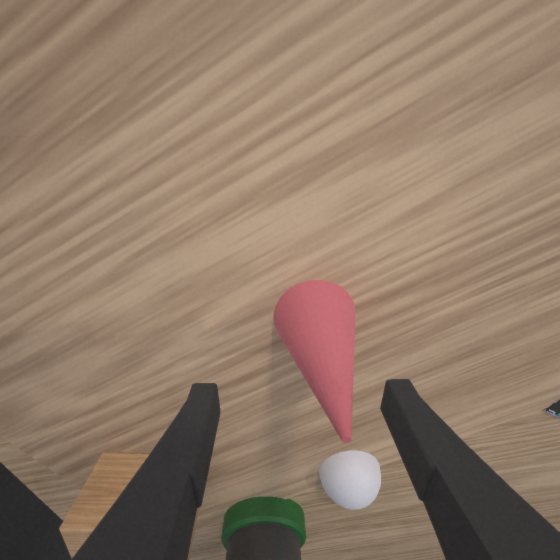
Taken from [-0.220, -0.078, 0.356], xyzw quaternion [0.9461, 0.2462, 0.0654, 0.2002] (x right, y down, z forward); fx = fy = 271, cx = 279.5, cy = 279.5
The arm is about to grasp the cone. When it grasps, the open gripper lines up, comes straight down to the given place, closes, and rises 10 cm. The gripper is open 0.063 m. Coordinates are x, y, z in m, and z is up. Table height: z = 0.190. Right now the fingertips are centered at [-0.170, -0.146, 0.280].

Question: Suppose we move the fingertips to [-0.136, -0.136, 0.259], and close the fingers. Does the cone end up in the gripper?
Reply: No

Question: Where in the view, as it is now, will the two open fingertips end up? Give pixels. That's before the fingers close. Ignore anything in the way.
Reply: [303, 373] and [435, 370]

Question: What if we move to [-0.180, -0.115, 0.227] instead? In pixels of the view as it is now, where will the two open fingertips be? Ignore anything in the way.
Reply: [244, 270] and [366, 268]

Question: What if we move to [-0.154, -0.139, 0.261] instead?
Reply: [266, 367] and [404, 364]

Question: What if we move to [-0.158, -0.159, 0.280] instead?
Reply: [232, 428] and [384, 425]

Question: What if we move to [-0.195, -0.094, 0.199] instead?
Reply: [243, 209] and [353, 208]

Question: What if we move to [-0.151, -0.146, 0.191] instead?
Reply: [267, 304] and [357, 303]

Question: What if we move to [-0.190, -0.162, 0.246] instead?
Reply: [181, 350] and [306, 348]

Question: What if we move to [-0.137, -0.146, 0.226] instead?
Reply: [287, 343] and [392, 341]

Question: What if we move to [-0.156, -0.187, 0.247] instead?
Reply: [221, 407] and [334, 404]
